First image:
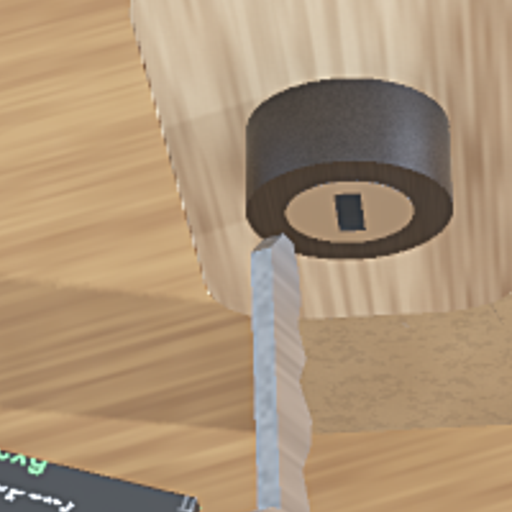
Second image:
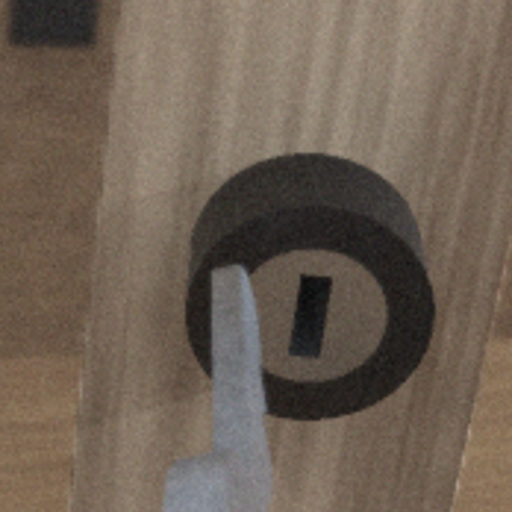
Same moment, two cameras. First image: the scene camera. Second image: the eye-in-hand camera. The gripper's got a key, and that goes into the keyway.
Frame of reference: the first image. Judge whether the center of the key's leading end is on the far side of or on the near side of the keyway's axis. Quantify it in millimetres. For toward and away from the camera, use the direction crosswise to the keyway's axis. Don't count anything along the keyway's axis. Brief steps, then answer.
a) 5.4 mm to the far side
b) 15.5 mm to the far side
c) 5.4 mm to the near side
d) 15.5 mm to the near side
The first image: leading end at [277, 241], keyway at [349, 212]
The second image: leading end at [237, 290], keyway at [310, 316]
Let g be the gap along the axis, d the offset away from the first image's camera, and s the offset to the right in the first image
s ≈ -8.0 mm
In the first image it looks 3.0 mm out along the axis: 0.88 g + 0.48 d + 0.01 s = 3.0
In the second image it looks -2.7 mm out along the axis: 0.55 g + 0.8 d + 0.24 s = -2.7
Solving: g = 6.5 mm, d = -5.4 mm
Answer: c

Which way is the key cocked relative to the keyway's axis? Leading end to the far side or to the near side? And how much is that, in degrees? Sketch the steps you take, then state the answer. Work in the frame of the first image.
If it were straight, the key would be seen about 62° from end-on
It's seen about 62° from end-on
Its back end leans 62 - 62 = 0°
Answer: 0°

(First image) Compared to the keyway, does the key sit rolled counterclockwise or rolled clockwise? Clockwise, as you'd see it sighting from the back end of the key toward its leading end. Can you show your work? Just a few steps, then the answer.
Across its leading end, its midline runs from [267, 244] to [287, 238]
Matched to the keyway, that would run from [266, 242] to [289, 240]
So it's rolled about 21° counterclockwise
Answer: Counterclockwise

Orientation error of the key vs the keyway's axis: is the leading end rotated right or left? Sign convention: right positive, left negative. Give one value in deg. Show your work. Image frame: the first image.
Leading end at [277, 241]
30 mm back along its center line: [287, 500]
If it were straight, that would be at [278, 502]
The difference has a component of 8.3 px right
At about 9.8 px/mm, that's 8.3 / 9.8 = 0.8 mm
Its back end leans asin(0.8 / 30) = 2° that way, so its leading end points left
Answer: -2
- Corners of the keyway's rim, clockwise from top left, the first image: [333, 193], [360, 192], [365, 230], [339, 231]
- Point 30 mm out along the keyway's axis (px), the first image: [355, 462]
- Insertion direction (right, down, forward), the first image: [-0.03, -0.84, 0.54]
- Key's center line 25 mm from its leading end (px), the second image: [245, 479]
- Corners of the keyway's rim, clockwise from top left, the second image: [300, 273], [333, 277], [319, 358], [287, 355]
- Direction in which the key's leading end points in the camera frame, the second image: [-0.03, -0.34, 0.94]
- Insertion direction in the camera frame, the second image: [0.00, -0.35, 0.94]
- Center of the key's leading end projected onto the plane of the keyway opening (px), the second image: [237, 252]
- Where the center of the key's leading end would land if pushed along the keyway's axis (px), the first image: [277, 190]
